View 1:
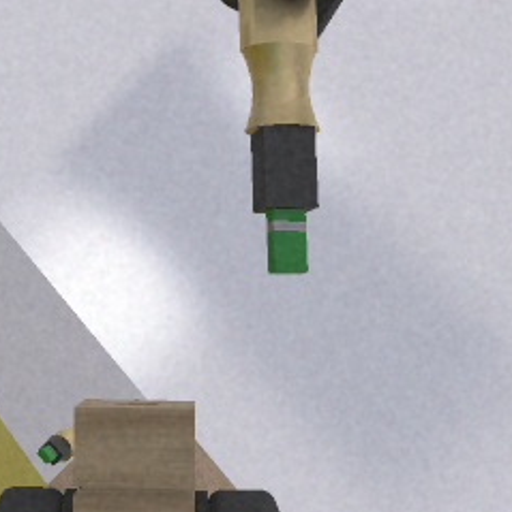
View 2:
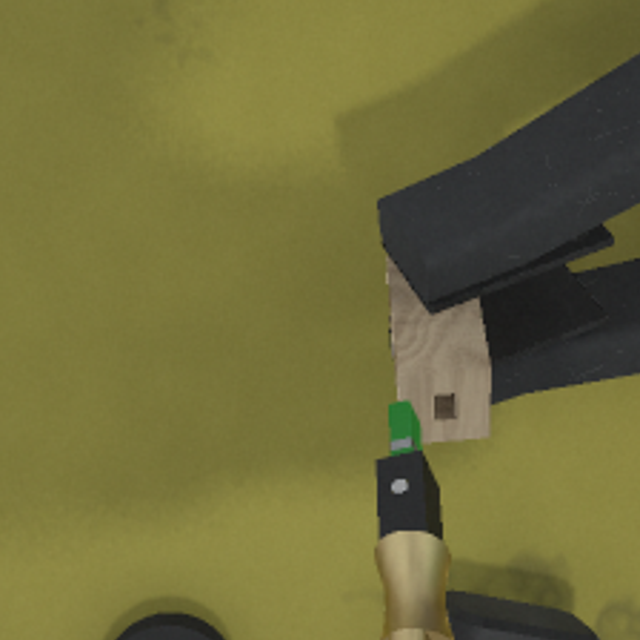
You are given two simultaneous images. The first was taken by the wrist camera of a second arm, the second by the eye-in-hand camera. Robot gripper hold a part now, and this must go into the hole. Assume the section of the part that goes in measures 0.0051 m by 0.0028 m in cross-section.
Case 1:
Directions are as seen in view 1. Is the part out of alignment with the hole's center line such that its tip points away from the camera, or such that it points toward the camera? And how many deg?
toward, 2 deg

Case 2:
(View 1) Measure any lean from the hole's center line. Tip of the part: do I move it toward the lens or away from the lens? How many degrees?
Away from the lens, 2°

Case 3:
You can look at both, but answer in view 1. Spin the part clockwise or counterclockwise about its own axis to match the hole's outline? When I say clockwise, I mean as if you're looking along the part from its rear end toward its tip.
clockwise

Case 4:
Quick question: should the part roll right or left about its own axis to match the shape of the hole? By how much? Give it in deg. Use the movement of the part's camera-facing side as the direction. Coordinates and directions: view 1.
left, 15 deg

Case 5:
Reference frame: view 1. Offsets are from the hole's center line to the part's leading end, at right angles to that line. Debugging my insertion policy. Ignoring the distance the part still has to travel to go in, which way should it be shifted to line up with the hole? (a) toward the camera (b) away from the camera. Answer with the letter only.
a

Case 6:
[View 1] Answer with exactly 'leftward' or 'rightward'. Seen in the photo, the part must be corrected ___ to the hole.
leftward

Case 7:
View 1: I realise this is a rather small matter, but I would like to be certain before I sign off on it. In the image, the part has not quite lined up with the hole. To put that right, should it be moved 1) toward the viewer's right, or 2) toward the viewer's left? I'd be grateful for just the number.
2

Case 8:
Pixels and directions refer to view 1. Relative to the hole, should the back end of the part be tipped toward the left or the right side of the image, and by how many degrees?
Toward the right side, 2 degrees

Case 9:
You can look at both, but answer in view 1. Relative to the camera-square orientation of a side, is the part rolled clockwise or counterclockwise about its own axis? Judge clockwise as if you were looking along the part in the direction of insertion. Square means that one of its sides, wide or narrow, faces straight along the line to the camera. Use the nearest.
counterclockwise
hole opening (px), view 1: (137, 403)
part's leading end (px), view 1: (288, 273)
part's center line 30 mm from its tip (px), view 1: (279, 71)
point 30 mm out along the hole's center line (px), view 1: (138, 186)
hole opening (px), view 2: (445, 407)
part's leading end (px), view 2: (404, 413)
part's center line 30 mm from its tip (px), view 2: (417, 629)
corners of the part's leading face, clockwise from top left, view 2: (387, 403), (409, 398), (420, 422), (399, 427)
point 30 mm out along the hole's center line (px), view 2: (469, 582)
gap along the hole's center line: 18.3 mm
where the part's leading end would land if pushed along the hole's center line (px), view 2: (393, 310)
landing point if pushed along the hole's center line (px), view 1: (289, 402)
